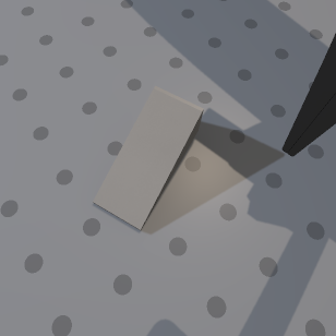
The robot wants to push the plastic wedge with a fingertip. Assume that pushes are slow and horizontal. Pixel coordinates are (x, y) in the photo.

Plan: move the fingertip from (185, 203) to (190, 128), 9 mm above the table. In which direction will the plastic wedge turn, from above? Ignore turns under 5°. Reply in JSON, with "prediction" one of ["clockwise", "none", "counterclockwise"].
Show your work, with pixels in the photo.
In the photo, it goes mostly up.
The center of mass is at (156, 146).
The push's line passes right of the center of mass.
Pushing up, right of the center of mass, turns it counterclockwise.
Answer: {"prediction": "counterclockwise"}
